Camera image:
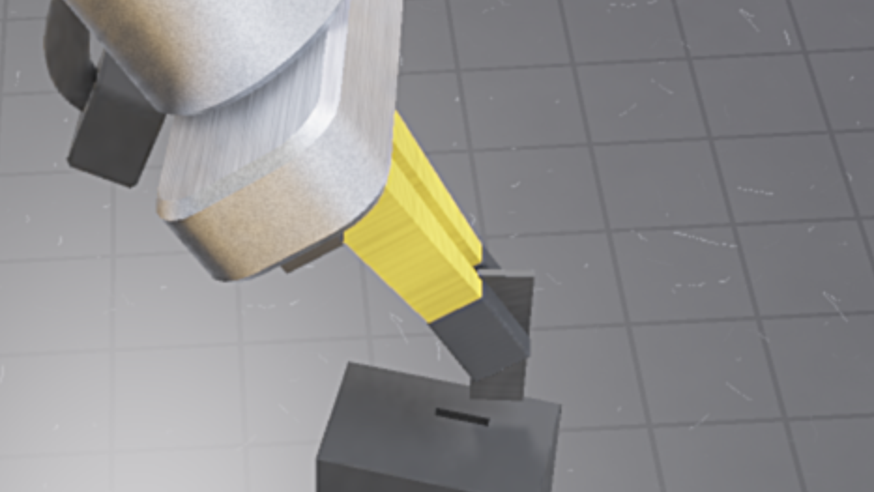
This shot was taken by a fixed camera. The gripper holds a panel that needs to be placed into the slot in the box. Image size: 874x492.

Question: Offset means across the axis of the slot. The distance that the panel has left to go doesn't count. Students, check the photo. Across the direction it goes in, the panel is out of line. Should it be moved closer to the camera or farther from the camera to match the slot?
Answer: Closer

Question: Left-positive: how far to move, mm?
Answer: 10.1 mm

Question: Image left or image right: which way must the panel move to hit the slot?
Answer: Image left

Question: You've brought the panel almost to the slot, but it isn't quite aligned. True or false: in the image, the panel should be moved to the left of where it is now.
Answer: True

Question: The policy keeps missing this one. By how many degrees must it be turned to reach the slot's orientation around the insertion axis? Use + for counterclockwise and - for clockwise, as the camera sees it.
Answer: -11.8°

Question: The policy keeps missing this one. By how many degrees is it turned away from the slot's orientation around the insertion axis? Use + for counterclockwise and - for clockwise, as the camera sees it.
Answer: 11.8°

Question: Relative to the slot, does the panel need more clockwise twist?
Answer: Yes.

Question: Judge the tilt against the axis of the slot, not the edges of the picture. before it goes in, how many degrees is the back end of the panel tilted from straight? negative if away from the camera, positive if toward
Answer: +1.5°

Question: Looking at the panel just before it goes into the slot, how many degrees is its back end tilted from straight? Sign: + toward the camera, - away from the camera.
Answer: +1.5°

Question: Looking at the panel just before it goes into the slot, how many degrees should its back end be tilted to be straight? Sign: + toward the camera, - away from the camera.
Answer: -1.5°
